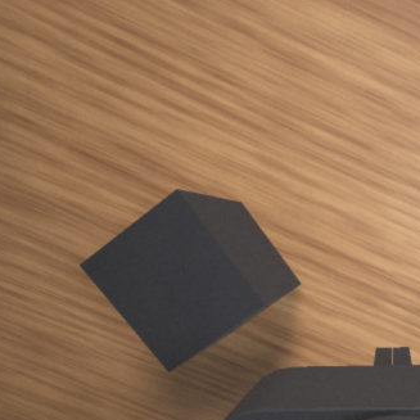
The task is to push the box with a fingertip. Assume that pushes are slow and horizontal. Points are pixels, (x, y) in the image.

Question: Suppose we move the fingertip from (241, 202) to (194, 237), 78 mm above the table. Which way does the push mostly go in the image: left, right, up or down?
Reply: left

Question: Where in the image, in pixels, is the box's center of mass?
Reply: (210, 276)

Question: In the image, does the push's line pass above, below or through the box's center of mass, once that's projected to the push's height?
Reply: Above it

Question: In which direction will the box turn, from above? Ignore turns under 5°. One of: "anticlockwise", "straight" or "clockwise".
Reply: anticlockwise
